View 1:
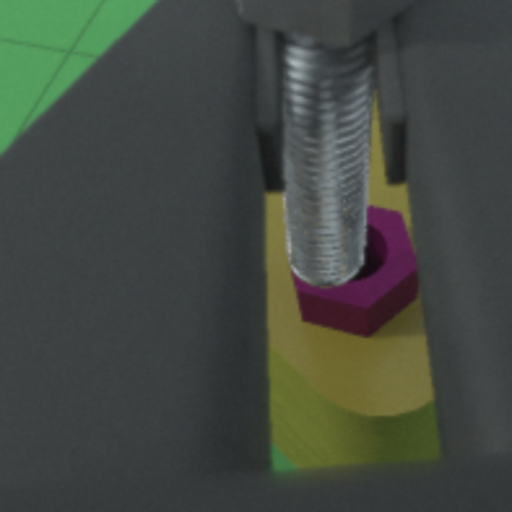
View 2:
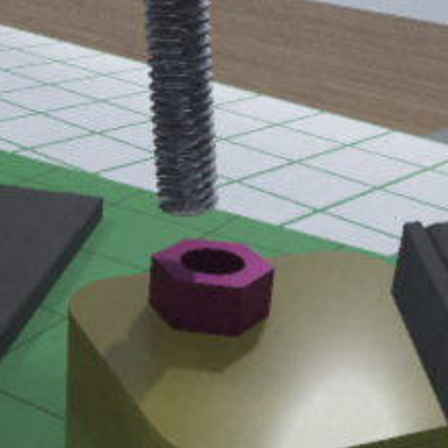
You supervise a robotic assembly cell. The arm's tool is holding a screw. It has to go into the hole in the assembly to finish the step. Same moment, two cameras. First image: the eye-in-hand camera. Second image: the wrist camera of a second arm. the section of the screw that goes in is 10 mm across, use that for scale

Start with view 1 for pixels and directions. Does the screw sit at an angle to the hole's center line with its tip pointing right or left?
left
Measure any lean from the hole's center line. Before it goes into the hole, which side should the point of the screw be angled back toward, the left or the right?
It should be angled back toward the right.
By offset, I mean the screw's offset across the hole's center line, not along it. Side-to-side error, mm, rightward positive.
-3 mm
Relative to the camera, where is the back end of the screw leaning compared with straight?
Toward the camera
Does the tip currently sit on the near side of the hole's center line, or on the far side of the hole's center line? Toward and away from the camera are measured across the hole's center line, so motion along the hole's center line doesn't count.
near side
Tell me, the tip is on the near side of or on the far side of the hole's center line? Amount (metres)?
near side, 0.005 m
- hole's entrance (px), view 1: (351,250)
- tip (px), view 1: (325,254)
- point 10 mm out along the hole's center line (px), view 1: (348,207)
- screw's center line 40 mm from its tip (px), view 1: (325,61)
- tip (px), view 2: (188,205)
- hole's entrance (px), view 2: (212,261)
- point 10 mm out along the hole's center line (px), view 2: (218,201)
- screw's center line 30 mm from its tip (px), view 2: (176,13)
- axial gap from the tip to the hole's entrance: 0.007 m
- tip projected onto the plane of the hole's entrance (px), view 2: (184,247)
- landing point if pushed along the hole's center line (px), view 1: (328,284)
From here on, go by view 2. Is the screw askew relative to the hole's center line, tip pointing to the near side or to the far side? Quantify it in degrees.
far side, 1°
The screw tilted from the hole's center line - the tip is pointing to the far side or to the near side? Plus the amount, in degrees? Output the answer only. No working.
far side, 1°
